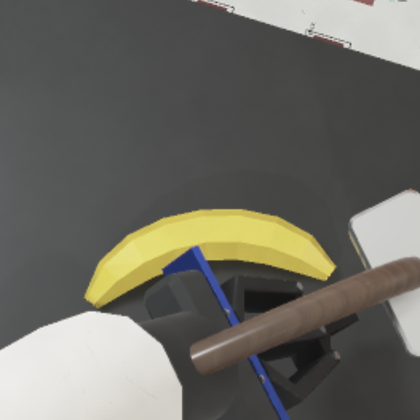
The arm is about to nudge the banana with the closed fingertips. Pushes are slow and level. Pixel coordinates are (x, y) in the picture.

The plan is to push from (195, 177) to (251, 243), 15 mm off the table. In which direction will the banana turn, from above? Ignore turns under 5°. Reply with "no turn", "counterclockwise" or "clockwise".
clockwise
